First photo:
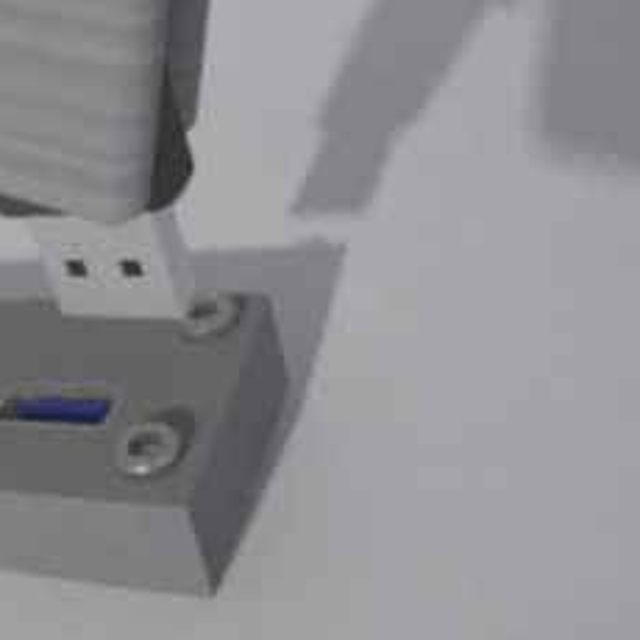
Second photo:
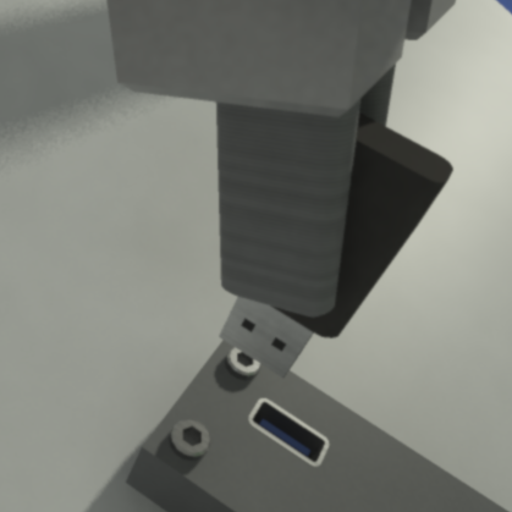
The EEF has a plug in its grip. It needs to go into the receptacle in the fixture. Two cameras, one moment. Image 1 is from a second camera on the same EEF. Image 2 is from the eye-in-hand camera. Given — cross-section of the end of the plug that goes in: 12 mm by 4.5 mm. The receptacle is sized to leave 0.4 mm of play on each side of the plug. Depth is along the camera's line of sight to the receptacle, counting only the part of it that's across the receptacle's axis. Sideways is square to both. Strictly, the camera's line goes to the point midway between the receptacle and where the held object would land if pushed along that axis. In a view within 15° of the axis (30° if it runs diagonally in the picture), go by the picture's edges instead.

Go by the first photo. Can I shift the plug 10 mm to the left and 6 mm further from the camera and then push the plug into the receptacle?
Not yet. Tilt the plug's upper end 2.5° further from the camera, pivoting on its bottom. Then make that move, and push it straight in.
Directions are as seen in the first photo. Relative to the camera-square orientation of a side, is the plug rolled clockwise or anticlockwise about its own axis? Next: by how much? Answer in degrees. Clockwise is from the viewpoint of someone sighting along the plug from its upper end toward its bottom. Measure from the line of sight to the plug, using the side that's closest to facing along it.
clockwise, 31.1°
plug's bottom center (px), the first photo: [129, 303]
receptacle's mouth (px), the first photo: [56, 405]
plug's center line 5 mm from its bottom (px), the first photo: [114, 258]
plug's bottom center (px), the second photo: [256, 350]
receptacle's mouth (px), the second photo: [288, 431]
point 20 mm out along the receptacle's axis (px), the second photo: [344, 365]
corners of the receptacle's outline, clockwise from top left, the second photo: [263, 400], [326, 441], [315, 463], [251, 420]
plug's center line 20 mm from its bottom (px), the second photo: [309, 256]
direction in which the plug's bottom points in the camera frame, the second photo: [-0.27, 0.65, 0.71]
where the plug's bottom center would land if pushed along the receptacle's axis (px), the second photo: [229, 393]
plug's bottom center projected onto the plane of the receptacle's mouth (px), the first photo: [163, 407]
